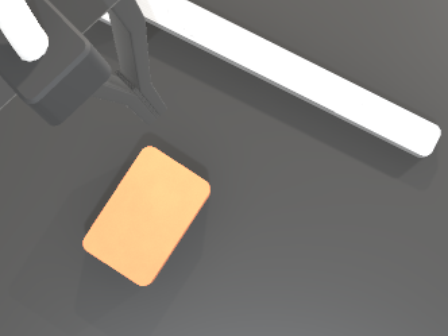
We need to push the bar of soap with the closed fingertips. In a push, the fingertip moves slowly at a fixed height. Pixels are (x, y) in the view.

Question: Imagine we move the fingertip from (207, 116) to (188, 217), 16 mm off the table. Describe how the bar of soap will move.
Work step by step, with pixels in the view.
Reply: In the view, it goes mostly down.
The center of mass is at (147, 216).
The push's line passes right of the center of mass.
Pushing down, right of the center of mass, turns it clockwise.
Answer: It slides, and turns clockwise by about 15° (seen from above).
